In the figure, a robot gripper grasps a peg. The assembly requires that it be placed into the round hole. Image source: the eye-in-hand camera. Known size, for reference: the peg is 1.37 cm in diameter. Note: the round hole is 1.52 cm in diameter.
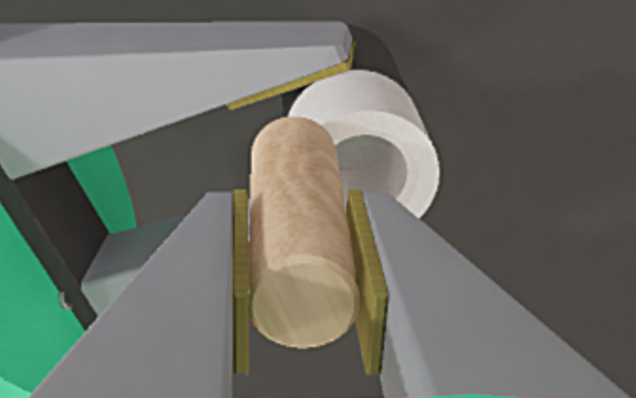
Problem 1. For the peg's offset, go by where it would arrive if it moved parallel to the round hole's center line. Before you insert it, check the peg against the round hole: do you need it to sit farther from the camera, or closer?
Farther

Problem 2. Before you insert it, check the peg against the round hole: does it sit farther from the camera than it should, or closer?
Closer

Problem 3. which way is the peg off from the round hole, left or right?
left

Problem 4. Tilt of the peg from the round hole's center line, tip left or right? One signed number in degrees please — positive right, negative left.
1.2

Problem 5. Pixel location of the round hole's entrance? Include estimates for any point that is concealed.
(363, 179)

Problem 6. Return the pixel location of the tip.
(293, 152)

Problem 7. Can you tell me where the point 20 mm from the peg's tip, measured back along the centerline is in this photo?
(297, 214)

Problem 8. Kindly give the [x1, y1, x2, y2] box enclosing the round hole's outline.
[319, 138, 409, 217]

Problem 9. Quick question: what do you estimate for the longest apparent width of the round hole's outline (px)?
91

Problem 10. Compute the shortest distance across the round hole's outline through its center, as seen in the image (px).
78

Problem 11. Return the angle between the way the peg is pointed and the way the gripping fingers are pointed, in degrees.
1.8

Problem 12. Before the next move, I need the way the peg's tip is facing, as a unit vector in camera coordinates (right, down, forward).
[0.05, -0.46, 0.88]

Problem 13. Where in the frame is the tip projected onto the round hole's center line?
(365, 185)

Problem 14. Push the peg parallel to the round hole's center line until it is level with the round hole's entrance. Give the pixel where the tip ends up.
(293, 146)
